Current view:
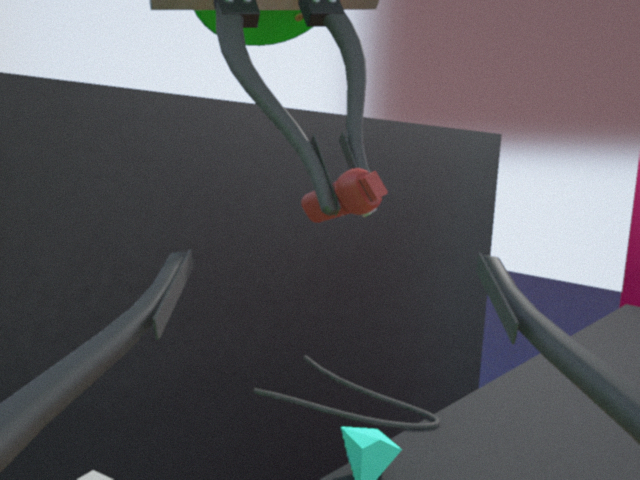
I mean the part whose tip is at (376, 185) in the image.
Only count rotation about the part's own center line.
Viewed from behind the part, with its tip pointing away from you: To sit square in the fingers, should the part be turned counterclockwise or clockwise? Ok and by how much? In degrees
Counterclockwise, 24°
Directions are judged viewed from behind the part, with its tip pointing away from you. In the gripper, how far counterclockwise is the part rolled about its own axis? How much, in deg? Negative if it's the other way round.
-24
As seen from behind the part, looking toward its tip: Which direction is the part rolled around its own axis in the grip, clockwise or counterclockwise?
Clockwise
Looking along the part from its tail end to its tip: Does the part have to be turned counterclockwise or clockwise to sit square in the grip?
Counterclockwise
